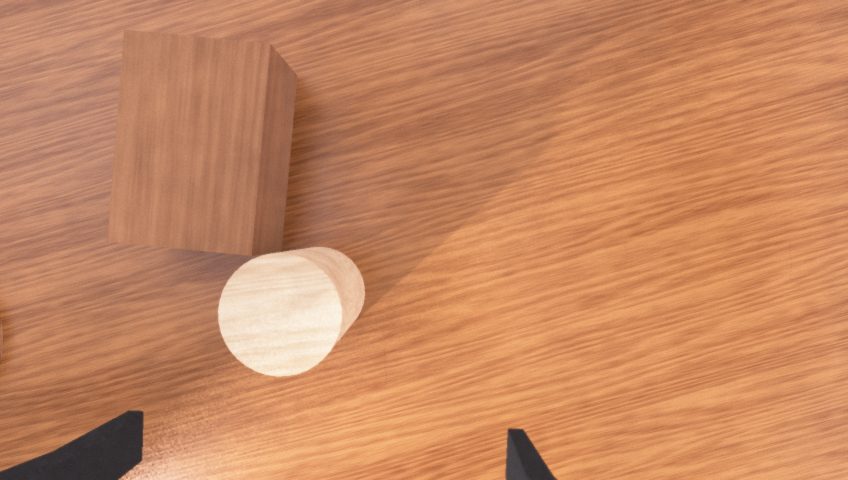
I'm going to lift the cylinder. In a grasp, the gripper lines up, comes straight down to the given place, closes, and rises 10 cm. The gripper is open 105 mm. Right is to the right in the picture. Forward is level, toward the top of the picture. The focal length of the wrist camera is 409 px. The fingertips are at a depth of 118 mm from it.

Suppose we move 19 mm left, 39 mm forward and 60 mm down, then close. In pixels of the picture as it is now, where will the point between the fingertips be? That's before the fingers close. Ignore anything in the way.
[314, 283]

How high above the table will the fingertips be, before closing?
16 mm

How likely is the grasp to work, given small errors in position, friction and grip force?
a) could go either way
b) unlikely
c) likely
c
